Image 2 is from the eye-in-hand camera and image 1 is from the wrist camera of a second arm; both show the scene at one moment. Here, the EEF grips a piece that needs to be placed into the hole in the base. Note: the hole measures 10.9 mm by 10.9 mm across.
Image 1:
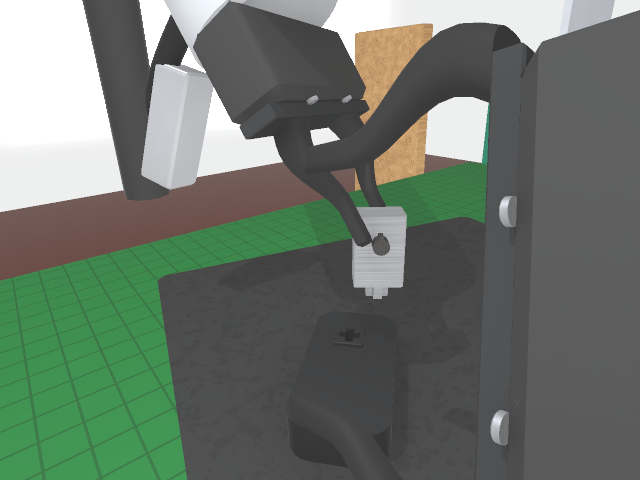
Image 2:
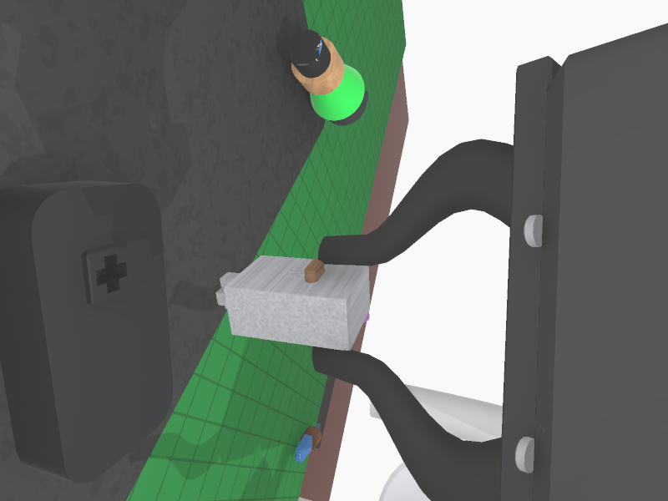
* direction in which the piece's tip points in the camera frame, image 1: [0.02, 0.94, 0.33]
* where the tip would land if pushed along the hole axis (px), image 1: (375, 343)
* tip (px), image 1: (376, 294)
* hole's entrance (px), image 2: (112, 273)
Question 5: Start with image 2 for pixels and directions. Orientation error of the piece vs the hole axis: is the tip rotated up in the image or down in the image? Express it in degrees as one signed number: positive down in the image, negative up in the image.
2
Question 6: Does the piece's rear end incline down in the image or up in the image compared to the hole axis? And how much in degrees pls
up, 2°
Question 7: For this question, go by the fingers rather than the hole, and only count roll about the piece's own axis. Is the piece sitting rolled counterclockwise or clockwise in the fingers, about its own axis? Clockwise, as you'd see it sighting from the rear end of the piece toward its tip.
counterclockwise
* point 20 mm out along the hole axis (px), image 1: (349, 301)
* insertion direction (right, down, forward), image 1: [0.03, 0.93, 0.36]
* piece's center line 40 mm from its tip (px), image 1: (378, 215)
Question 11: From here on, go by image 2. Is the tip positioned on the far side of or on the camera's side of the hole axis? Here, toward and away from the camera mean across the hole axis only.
far side
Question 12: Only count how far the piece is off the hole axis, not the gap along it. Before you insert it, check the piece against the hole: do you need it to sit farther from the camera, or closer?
Closer
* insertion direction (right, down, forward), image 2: [-0.95, -0.10, 0.31]
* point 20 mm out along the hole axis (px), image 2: (169, 281)
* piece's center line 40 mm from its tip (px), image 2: (353, 304)
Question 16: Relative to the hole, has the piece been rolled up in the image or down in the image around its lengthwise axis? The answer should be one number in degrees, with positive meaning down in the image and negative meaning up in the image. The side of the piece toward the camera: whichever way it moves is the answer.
10
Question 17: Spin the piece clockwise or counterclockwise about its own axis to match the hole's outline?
clockwise
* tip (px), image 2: (225, 290)
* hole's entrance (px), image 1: (349, 334)
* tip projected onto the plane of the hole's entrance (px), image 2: (148, 279)
